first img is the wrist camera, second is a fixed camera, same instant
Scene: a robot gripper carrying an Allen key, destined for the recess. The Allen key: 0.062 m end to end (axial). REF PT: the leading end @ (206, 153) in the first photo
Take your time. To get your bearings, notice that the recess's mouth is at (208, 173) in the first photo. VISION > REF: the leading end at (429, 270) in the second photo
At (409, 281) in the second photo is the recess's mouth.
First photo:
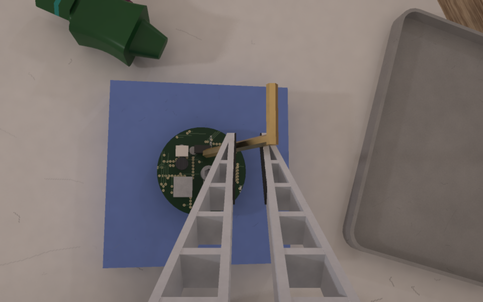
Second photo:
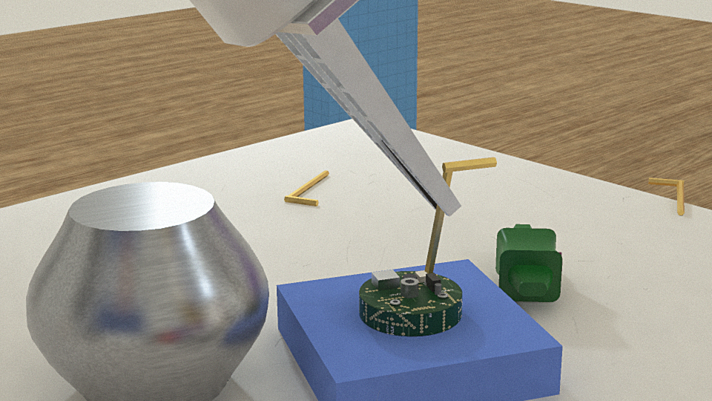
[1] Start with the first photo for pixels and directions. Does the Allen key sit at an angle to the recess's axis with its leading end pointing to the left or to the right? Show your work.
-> Leading end at (206, 153)
50 mm back along its center line: (258, 141)
If it were straight, that would be at (214, 139)
The difference has a component of 45.0 px to the right
At about 2.53 px/mm, that's 45.0 / 2.53 = 17.8 mm
Its rear end leans asin(17.8 / 50) = 21° that way, so its leading end points to the left
So: left
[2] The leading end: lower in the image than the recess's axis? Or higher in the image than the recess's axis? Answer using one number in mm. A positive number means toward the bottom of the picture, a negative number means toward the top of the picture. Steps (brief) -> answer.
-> Leading end at (206, 153), recess at (208, 173)
Gap along the axis ≈ 3.1 mm
Pushed straight in, it lands at (205, 154)
Its miss has a component of 19.1 px toward the top of the picture
Scale that way ≈ 1.92 px/mm
Offset = 19.1 / 1.92 = 9.9 mm
So: -9.9
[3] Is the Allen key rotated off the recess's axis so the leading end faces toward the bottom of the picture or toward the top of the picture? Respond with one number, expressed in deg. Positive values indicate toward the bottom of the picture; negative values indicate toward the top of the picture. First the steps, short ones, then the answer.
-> Leading end at (206, 153)
50 mm back along its center line: (258, 141)
If it were straight, that would be at (214, 139)
The difference has a component of 0.7 px toward the bottom of the picture
At about 2.53 px/mm, that's 0.7 / 2.53 = 0.3 mm
Its rear end leans asin(0.3 / 50) = 0° that way
So: 0
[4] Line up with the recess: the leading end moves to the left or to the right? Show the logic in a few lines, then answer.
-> Leading end at (206, 153), recess at (208, 173)
Gap along the axis ≈ 3.1 mm
Pushed straight in, it lands at (205, 154)
Its miss has a component of 3.2 px to the left
Scale that way ≈ 1.93 px/mm
Offset = 3.2 / 1.93 = 1.7 mm
So: right
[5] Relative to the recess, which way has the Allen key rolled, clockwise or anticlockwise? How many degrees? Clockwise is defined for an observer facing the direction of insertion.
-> 0 degrees
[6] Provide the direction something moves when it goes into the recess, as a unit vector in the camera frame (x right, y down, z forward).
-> [-0.15, 0.12, 0.98]
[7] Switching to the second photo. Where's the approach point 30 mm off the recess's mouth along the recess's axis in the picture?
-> (410, 219)
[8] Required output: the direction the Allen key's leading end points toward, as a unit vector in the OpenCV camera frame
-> [-0.10, 0.77, 0.64]
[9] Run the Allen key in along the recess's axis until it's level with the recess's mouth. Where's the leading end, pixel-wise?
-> (428, 277)
